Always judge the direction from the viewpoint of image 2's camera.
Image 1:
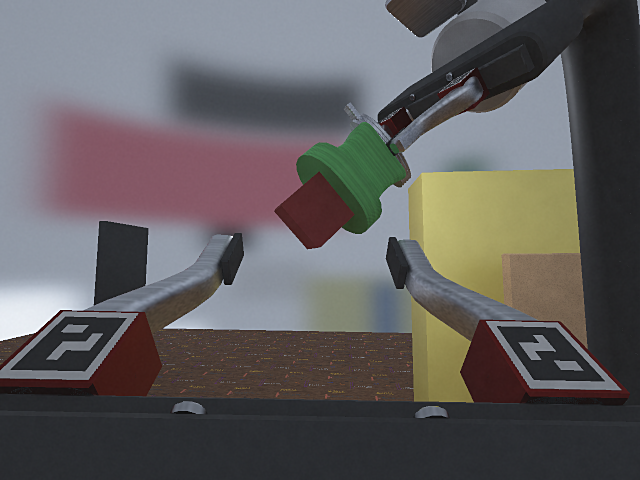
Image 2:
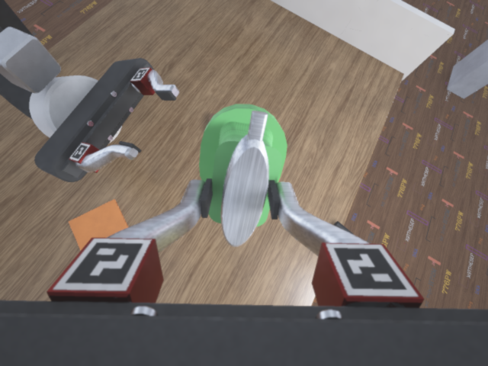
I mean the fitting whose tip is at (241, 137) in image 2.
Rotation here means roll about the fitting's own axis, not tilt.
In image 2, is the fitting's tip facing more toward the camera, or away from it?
away

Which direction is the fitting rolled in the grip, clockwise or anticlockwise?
clockwise
